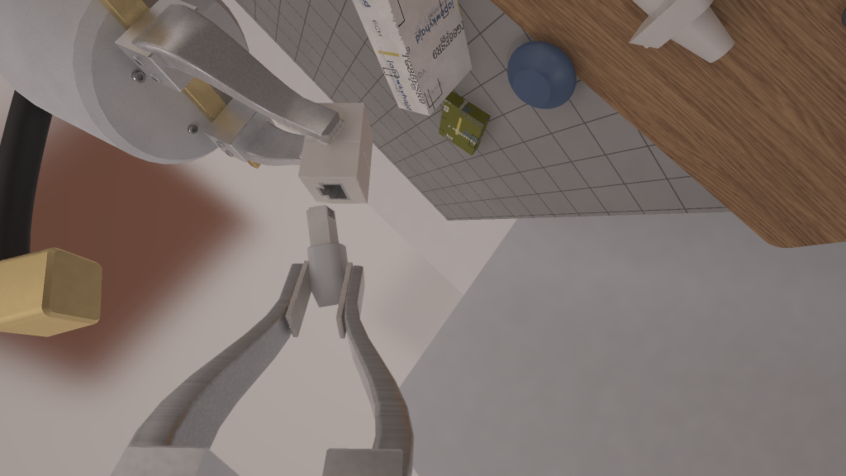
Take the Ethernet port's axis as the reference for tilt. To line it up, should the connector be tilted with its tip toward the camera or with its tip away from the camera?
Tilt it 9° with its tip away from the camera.

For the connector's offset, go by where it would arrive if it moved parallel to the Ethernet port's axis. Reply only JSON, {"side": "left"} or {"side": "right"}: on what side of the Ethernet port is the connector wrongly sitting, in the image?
{"side": "left"}

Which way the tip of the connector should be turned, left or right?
It should be turned to the right.

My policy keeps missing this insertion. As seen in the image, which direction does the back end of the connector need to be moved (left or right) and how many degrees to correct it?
Left, 14 degrees
